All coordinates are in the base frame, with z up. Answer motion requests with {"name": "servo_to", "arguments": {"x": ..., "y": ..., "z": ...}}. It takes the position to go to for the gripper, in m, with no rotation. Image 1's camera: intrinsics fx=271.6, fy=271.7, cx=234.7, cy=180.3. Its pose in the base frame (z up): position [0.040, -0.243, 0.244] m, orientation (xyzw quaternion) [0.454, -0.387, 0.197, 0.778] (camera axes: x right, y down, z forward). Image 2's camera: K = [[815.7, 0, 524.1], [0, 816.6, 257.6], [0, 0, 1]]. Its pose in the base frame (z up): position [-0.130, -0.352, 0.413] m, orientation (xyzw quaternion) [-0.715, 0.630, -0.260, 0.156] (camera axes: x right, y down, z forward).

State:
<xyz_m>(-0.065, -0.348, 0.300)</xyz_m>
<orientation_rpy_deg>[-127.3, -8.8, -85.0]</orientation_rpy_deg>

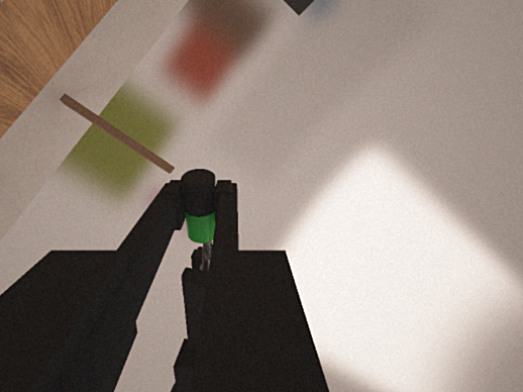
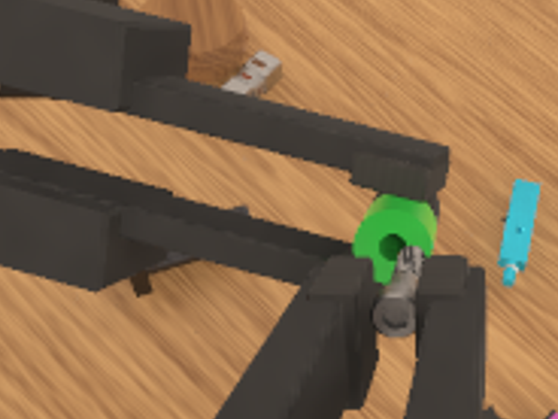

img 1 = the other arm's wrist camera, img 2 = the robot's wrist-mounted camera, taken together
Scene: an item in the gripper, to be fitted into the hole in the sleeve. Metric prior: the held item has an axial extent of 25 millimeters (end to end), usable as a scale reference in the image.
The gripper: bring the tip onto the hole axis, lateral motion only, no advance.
{"name": "servo_to", "arguments": {"x": -0.066, "y": -0.344, "z": 0.299}}
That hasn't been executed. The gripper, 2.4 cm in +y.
{"name": "servo_to", "arguments": {"x": -0.065, "y": -0.324, "z": 0.300}}
